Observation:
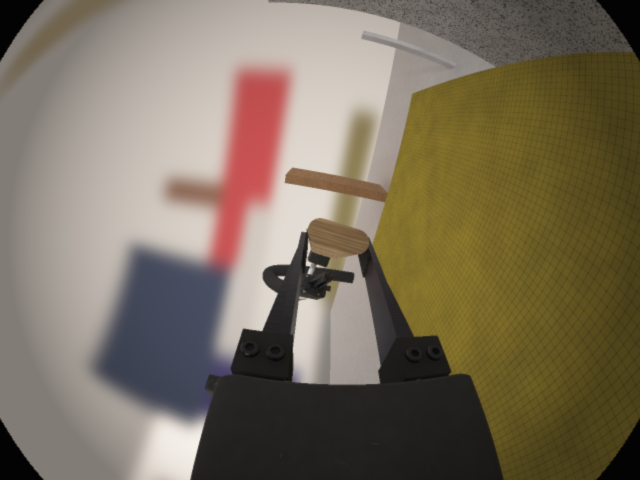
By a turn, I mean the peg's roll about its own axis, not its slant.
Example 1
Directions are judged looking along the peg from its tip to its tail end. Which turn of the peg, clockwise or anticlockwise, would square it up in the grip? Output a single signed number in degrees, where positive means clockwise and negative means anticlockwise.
12.7

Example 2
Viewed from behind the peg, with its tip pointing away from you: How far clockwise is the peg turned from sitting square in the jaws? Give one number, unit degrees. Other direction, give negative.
12.7

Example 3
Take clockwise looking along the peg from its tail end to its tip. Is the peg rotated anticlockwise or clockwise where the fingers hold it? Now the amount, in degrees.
Clockwise, 12.7°

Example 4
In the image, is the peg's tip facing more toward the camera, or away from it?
Away
